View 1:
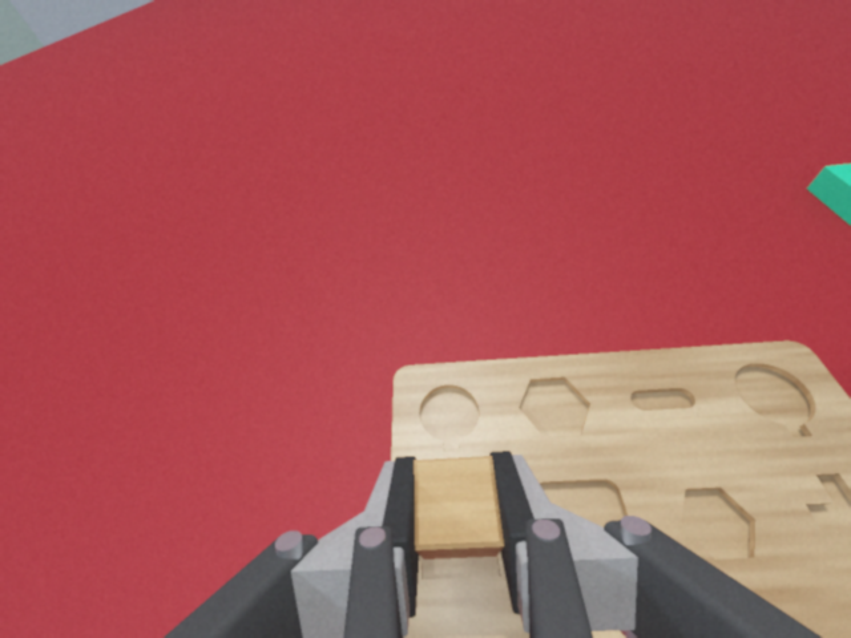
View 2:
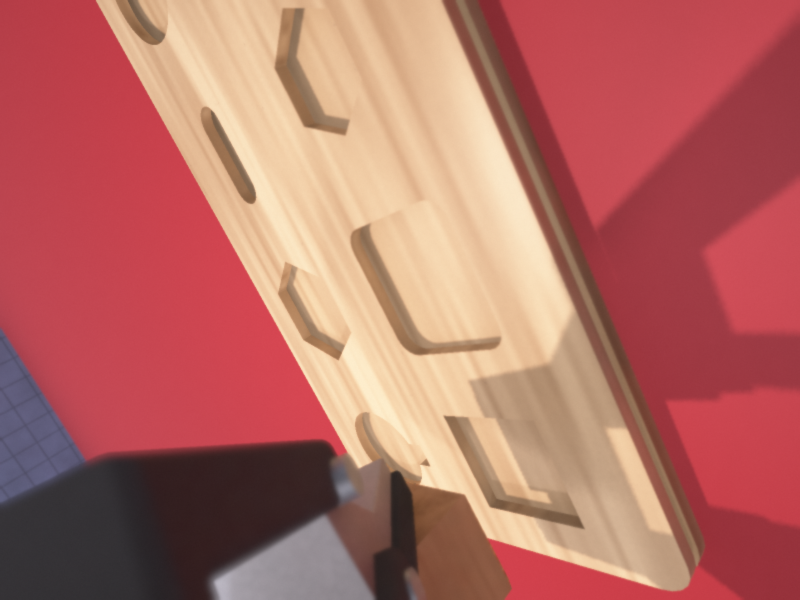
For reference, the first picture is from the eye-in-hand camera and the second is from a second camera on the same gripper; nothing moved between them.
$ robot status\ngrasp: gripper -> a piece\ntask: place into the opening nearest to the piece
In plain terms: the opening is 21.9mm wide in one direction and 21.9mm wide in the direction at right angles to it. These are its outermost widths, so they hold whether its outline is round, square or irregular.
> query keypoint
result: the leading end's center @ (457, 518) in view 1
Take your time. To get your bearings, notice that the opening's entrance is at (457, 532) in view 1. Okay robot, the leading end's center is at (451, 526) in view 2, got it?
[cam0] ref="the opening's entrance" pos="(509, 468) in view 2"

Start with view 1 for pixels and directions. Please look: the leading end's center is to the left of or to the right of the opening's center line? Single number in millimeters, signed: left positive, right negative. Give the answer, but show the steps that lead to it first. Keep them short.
Leading end at (457, 518), opening at (457, 532)
Gap along the axis ≈ 15.4 mm
Pushed straight in, it lands at (457, 527)
Its miss has a component of 0.5 px right
Scale that way ≈ 3.38 px/mm
Offset = 0.5 / 3.38 = 0.1 mm
Answer: -0.1
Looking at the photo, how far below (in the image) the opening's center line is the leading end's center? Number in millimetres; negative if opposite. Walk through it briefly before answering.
Leading end at (457, 518), opening at (457, 532)
Gap along the axis ≈ 15.4 mm
Pushed straight in, it lands at (457, 527)
Its miss has a component of 5.4 px toward the top of the picture
Scale that way ≈ 3.85 px/mm
Offset = 5.4 / 3.85 = 1.4 mm
Answer: -1.4
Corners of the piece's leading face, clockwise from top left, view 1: (425, 486), (484, 483), (492, 553), (427, 555)
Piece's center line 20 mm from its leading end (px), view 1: (456, 501)
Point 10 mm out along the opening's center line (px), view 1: (457, 527)
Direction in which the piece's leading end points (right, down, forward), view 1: [0.08, 0.61, 0.79]
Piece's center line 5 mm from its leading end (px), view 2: (432, 548)
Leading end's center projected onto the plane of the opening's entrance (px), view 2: (503, 467)
